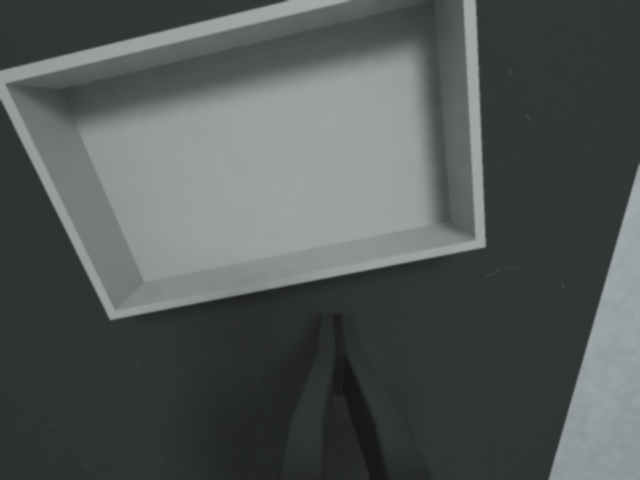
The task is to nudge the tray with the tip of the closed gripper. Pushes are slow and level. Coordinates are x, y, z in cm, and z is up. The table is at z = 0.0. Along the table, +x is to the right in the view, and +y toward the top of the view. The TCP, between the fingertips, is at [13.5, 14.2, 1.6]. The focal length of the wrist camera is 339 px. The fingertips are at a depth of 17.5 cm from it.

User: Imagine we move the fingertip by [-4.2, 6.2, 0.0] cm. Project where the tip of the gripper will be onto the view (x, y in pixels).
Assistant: [245, 216]

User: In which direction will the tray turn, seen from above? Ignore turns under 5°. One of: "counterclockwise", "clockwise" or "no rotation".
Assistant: clockwise

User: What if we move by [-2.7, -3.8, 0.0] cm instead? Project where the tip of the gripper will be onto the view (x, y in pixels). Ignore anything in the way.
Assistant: [286, 391]
